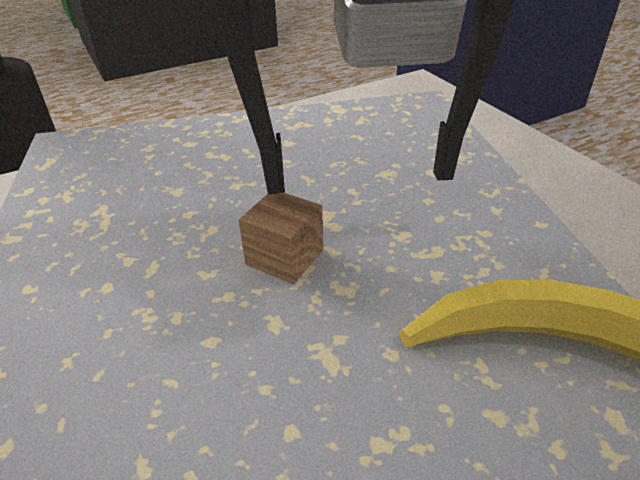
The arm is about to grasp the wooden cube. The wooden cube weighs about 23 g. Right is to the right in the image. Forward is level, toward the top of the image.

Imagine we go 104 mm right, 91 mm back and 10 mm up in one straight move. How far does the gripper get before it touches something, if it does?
All the way
